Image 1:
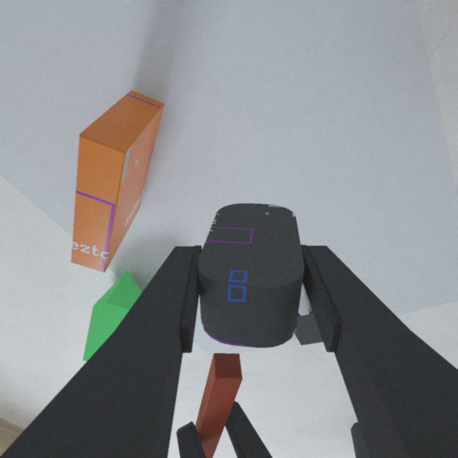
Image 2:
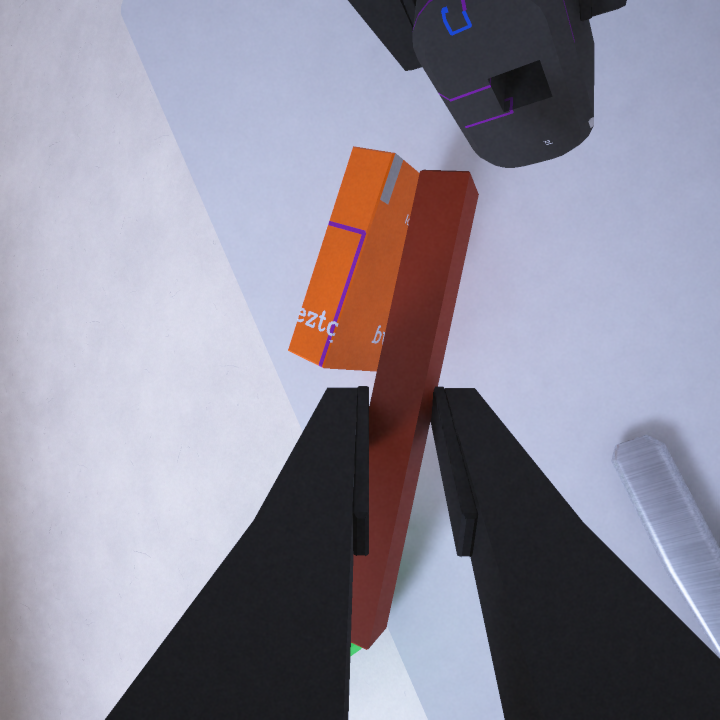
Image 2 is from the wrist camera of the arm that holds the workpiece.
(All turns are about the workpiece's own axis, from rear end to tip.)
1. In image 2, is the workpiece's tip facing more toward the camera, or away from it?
away
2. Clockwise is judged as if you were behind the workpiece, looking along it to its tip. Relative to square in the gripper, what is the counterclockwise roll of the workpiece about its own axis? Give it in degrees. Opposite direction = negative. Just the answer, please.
22
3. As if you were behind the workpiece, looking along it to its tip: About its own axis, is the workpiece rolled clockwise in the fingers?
no
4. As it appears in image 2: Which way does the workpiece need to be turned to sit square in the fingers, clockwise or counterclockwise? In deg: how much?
22 deg clockwise
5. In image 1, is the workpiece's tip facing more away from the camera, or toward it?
toward
